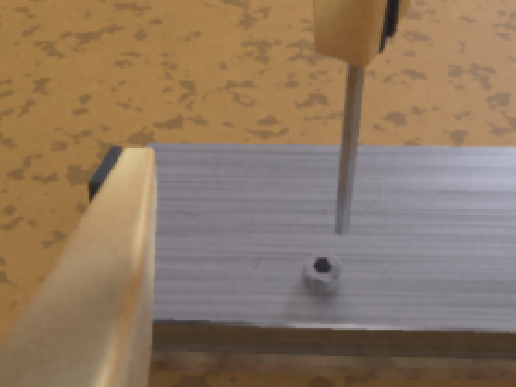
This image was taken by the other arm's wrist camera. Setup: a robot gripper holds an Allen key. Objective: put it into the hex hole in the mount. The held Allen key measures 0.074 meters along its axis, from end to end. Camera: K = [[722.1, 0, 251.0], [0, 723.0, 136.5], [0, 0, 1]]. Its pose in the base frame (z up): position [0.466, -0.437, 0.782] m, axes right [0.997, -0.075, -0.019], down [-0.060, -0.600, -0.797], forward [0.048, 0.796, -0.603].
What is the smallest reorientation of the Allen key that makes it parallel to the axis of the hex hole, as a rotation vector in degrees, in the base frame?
[0, 0, 0]
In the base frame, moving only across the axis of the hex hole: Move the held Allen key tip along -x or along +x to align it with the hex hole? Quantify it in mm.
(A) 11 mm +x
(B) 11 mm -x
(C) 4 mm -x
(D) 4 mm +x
C
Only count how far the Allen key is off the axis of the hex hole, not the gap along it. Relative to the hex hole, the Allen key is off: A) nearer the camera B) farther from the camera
B
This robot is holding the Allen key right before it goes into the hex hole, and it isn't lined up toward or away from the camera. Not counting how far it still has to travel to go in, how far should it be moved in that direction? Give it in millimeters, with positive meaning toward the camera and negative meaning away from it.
+4 mm
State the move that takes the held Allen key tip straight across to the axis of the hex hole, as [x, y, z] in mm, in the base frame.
[-4.0, -3.2, -0.4]
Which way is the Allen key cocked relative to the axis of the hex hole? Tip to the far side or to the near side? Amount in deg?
0°
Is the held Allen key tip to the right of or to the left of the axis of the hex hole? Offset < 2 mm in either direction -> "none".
right
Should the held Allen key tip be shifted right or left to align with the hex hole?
left
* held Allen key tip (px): [340, 230]
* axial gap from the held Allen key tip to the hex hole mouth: 7 mm
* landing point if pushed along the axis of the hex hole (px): [339, 251]
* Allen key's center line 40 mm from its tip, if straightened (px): [355, 79]
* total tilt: 0°
